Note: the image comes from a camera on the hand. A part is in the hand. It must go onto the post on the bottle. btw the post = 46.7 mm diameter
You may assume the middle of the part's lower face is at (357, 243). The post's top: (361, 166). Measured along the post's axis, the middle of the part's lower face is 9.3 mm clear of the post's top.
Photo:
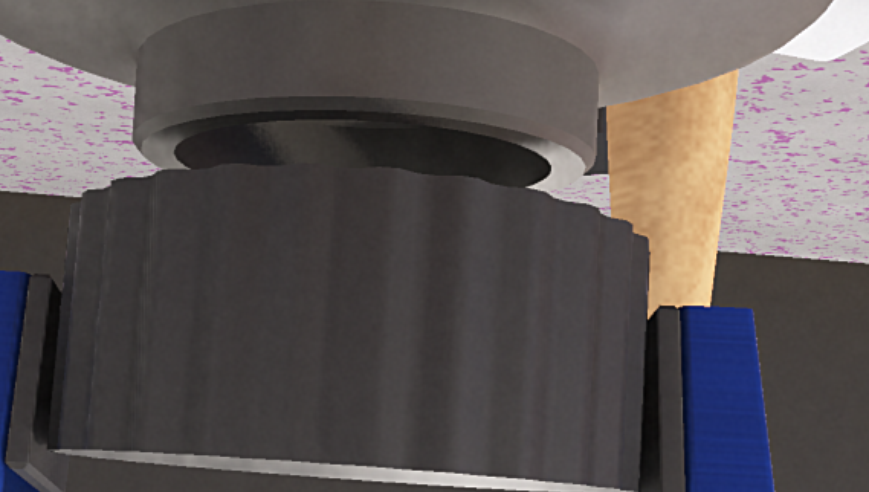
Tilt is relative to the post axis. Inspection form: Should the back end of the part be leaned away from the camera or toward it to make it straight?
The back end should be leaned 4° away from the camera.
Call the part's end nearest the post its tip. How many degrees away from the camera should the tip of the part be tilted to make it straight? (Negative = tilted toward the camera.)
-4°
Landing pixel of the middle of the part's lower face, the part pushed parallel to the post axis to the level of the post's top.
(362, 146)
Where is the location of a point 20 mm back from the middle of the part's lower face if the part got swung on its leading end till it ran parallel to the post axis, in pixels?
(346, 455)
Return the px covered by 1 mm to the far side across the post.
2.0
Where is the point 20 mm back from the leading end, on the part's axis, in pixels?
(342, 455)
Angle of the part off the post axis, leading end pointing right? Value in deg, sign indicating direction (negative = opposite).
1
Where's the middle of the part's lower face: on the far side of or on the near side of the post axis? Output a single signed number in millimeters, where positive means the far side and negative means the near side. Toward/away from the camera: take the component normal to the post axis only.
-9
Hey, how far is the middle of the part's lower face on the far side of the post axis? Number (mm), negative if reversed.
-9
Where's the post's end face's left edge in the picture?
(144, 156)
